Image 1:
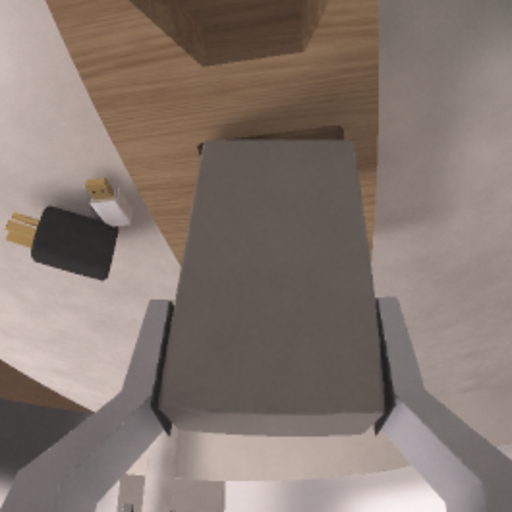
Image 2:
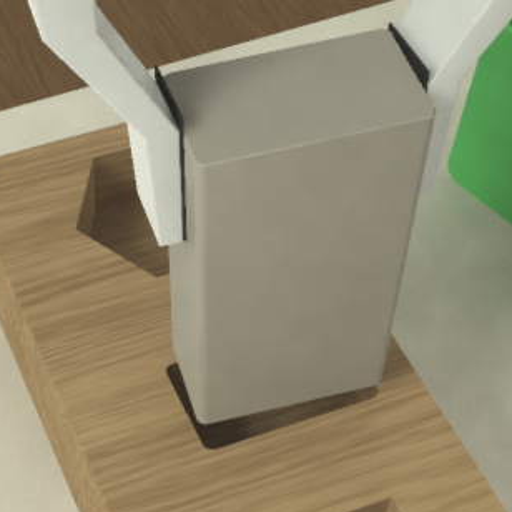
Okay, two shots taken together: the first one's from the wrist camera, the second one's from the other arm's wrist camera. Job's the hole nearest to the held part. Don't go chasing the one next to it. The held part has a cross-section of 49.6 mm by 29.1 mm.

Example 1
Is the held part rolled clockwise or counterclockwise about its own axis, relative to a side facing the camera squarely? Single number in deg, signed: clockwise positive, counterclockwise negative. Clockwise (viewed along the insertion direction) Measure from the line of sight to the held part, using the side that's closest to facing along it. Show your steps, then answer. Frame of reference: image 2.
Across its tip, its midline runs from x=184, y=383 to x=365, y=342
Square to the camera, that would run from x=181, y=356 to x=370, y=368
So it's rolled about 21° counterclockwise
Answer: -21

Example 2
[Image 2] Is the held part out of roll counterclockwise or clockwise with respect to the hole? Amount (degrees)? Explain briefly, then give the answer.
Across its tip, its midline runs from x=184, y=383 to x=365, y=342
Matched to the hole, that would run from x=188, y=392 to x=360, y=333
So it's rolled about 8° clockwise
Answer: clockwise, 8°

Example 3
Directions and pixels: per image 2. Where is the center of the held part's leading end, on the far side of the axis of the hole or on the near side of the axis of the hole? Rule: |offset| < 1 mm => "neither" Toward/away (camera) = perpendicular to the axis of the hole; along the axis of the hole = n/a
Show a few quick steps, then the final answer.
Image 2: tip at x=275, y=362, hole at x=271, y=380
Image 1: tip at x=278, y=170, hole at x=274, y=164
Let g be the gap along the axis, d the offset away from image 2's camera, and s the offset to the right in image 2
s ≈ 0.2 mm
In image 2 it looks 4.9 mm out along the axis: 0.62 g + 0.79 d = 4.9
In image 1 it looks 2.1 mm out along the axis: 0.73 g - 0.61 d + 0.3 s = 2.1
Solving: g = 4.8 mm, d = 2.4 mm
Answer: far side

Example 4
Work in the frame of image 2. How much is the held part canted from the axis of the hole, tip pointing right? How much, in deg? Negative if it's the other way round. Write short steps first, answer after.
Tip at x=275, y=362
50 mm back along its center line: x=286, y=224
If it were straight, that would be at x=298, y=225
The difference has a component of 12.0 px left
At about 4.41 px/mm, that's 12.0 / 4.41 = 2.7 mm
Its rear end leans asin(2.7 / 50) = 3° that way, so its tip points right
Answer: 3
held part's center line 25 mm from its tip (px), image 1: x=277, y=228
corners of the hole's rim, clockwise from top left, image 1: x=195, y=143, x=343, y=124, x=345, y=182, x=215, y=197
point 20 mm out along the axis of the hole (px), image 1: x=276, y=208
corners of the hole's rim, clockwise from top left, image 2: x=163, y=366, x=331, y=314, x=382, y=395, x=206, y=452
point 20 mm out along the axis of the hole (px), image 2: x=279, y=332
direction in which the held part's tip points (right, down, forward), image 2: [0.07, 0.53, 0.85]
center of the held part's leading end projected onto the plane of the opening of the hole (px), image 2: x=273, y=373
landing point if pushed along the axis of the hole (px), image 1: x=277, y=160

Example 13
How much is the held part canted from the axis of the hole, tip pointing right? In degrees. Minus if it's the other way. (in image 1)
3
